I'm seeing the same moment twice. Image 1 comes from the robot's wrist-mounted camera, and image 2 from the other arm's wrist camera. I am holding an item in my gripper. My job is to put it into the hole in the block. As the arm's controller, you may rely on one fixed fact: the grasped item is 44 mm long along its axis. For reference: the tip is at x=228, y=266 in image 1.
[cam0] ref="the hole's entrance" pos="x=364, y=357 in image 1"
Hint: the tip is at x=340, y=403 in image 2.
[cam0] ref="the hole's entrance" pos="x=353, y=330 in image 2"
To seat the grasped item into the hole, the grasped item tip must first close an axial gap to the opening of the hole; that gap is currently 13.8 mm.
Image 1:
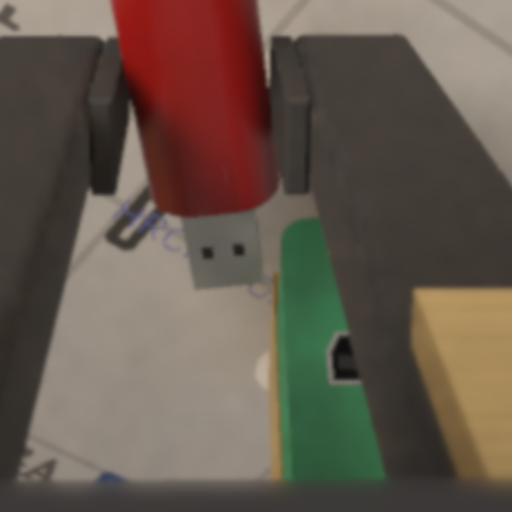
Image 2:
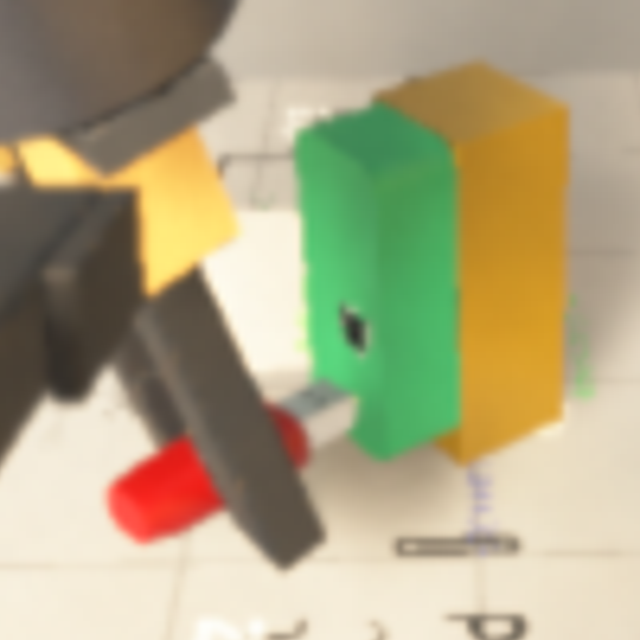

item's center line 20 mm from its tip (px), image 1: x=205, y=129
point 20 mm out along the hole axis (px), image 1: x=378, y=232
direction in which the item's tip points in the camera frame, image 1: [0.14, 0.82, 0.55]
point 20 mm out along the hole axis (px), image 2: x=259, y=367
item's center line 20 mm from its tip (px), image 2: x=247, y=451
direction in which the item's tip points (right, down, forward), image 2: [0.72, -0.34, 0.60]
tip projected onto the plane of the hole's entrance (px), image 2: x=405, y=375
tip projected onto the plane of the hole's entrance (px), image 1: x=227, y=350

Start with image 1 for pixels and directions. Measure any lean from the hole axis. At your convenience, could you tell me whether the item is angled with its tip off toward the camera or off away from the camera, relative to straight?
Away

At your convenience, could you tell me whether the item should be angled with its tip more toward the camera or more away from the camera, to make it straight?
Toward

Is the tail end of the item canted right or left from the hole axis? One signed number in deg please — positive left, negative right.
7

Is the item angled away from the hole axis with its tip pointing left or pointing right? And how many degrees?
7° right

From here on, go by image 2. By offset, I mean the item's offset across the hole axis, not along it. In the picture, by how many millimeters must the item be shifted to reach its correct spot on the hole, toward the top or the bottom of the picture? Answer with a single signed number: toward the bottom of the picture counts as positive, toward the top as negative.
-11 mm
